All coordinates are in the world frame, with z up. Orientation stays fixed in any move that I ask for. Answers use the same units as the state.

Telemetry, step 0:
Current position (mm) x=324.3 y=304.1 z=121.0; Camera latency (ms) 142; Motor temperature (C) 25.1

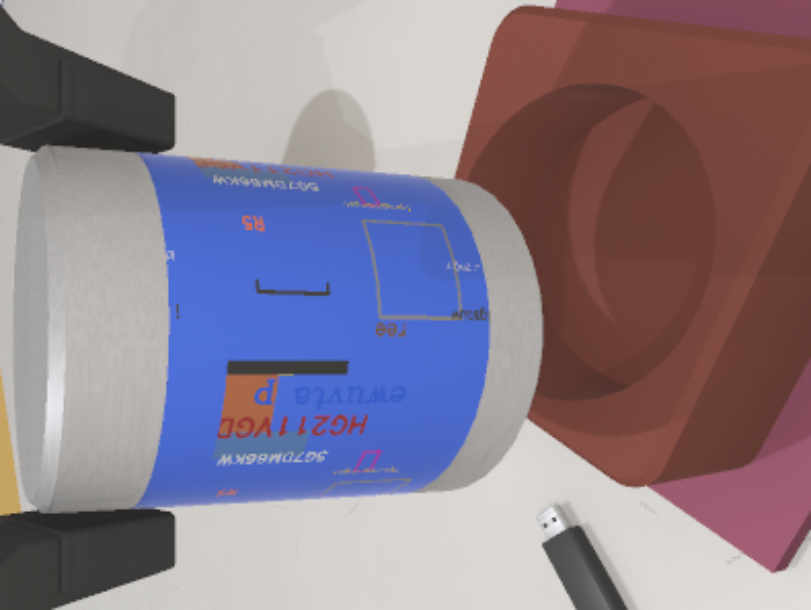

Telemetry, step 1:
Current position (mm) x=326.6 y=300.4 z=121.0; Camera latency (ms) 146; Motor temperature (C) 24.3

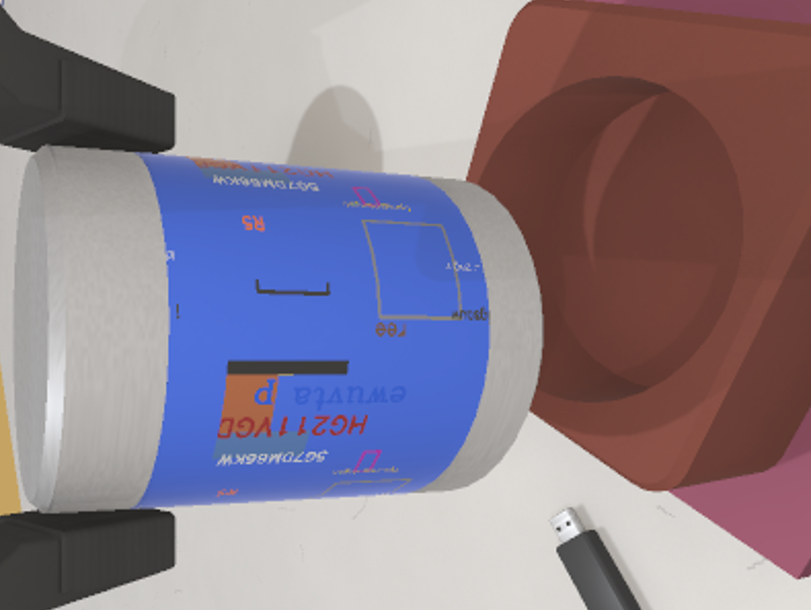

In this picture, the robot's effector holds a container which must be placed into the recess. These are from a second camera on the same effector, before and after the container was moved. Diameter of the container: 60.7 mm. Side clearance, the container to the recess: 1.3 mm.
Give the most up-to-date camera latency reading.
146 ms
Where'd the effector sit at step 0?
x=324.3 y=304.1 z=121.0
